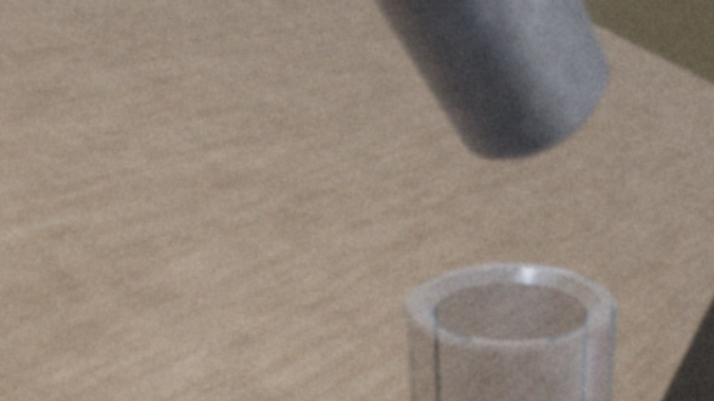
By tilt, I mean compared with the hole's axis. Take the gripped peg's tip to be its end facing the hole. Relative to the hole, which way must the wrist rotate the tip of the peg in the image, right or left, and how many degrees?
Left, 25 degrees
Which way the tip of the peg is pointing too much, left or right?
It points too much to the right.
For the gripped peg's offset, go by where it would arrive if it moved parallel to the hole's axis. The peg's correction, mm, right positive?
-2.3 mm
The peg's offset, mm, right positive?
2.3 mm
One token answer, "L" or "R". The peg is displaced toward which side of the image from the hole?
R
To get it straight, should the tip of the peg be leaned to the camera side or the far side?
Lean it 24° to the camera side.
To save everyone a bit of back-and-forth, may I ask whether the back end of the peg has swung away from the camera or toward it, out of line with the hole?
Toward
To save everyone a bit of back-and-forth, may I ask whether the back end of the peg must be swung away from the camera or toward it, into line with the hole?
Away
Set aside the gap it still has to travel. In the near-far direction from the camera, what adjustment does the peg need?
Move it farther from the camera.
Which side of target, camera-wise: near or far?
Near.
